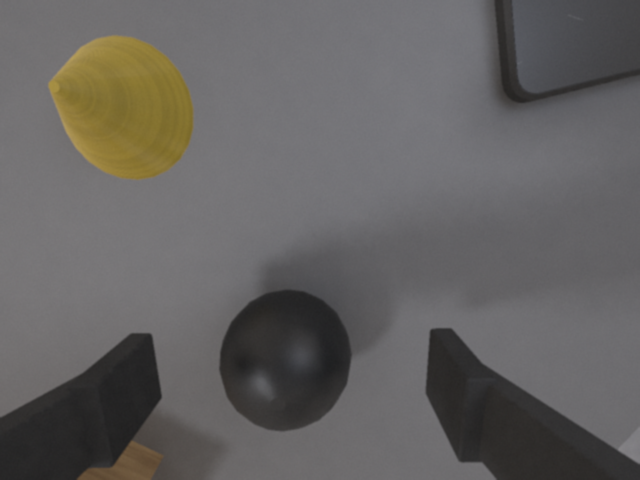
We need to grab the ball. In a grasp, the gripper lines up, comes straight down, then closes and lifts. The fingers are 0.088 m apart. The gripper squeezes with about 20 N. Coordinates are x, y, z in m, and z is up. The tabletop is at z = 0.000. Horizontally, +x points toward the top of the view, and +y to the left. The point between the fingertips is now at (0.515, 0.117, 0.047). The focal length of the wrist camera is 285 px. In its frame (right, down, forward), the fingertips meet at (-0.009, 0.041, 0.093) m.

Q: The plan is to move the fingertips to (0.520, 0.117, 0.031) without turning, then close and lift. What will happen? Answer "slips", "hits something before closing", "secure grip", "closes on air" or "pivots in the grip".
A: secure grip
